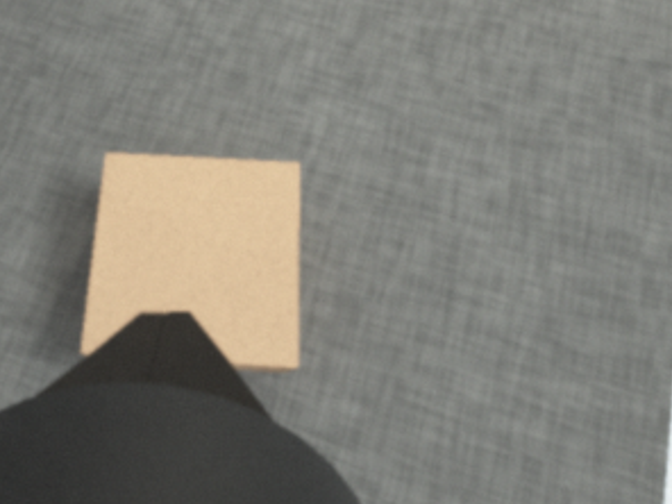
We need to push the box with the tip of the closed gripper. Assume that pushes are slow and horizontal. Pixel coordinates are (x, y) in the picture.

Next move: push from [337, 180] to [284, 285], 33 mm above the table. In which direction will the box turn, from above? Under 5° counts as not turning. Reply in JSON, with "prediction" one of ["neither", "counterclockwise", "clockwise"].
{"prediction": "clockwise"}
